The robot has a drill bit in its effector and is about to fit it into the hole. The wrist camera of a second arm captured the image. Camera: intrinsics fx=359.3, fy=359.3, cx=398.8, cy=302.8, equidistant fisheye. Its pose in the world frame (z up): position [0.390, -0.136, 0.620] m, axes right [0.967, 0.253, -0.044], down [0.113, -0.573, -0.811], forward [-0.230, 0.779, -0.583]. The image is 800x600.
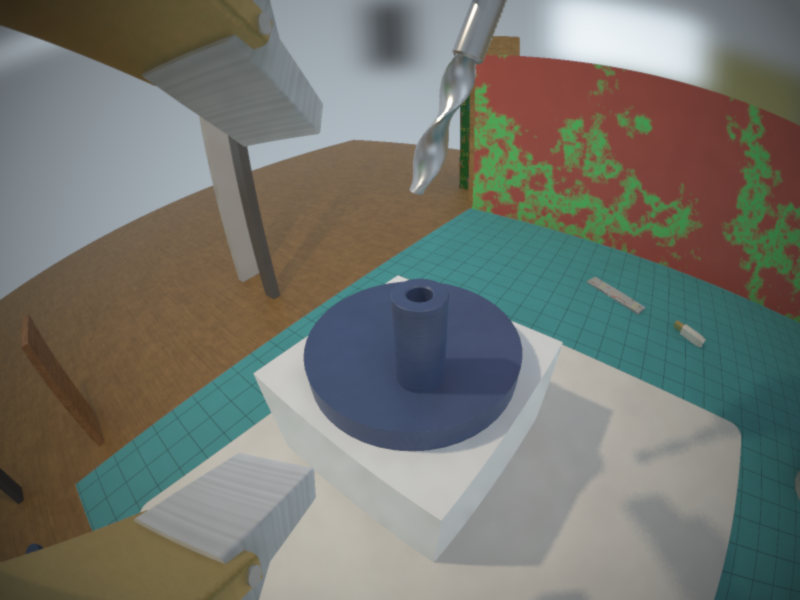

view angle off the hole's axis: 56°

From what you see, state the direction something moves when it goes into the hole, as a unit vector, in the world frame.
[0.00, 0.00, -1.00]

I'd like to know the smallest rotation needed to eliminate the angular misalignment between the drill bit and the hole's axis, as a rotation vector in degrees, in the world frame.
[12, -19, 0]

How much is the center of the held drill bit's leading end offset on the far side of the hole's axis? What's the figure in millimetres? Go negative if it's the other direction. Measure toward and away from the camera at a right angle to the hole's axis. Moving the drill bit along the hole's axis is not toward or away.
-2

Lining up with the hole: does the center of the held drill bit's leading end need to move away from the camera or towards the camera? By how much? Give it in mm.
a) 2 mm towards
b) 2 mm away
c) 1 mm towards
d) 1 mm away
b

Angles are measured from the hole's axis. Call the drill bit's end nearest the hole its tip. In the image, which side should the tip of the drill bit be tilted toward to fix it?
Right

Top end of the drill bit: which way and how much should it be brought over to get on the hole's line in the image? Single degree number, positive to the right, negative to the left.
-21°

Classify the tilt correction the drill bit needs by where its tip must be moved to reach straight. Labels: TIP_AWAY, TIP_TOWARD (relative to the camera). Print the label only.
TIP_AWAY

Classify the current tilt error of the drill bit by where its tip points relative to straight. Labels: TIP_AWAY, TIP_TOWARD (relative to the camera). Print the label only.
TIP_TOWARD
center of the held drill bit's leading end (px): x=416, y=191
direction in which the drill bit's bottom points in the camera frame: [-0.32, 0.83, 0.46]
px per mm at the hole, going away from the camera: 1.3
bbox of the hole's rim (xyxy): [406, 286, 433, 301]
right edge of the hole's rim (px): x=433, y=293
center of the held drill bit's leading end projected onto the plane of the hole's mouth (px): x=418, y=296
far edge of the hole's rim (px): x=419, y=286
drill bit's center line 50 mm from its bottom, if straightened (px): x=411, y=52
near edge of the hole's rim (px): x=419, y=301

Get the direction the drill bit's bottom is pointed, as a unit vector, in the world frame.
[-0.32, -0.20, -0.93]
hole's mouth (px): x=419, y=293
